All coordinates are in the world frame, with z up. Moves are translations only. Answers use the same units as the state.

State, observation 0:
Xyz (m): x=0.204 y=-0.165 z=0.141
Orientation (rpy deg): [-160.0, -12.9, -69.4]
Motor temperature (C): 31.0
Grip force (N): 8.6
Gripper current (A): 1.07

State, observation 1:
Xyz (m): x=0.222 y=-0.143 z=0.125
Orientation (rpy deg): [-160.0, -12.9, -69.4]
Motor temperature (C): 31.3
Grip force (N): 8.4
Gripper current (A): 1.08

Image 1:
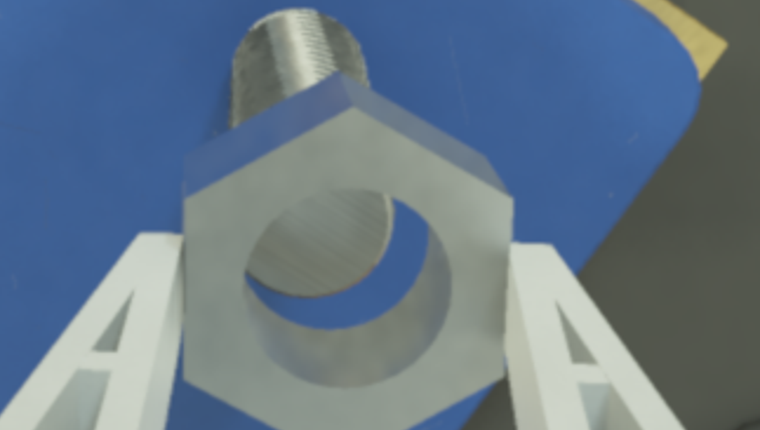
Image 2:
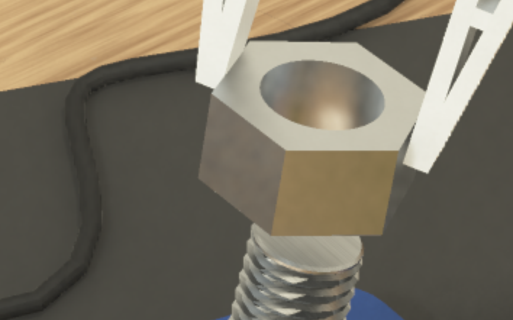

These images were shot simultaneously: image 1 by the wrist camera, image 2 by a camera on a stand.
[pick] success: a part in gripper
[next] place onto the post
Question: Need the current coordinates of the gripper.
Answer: x=0.222 y=-0.143 z=0.125
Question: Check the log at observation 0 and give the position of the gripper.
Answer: x=0.204 y=-0.165 z=0.141
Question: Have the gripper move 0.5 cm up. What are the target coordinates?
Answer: x=0.222 y=-0.143 z=0.130
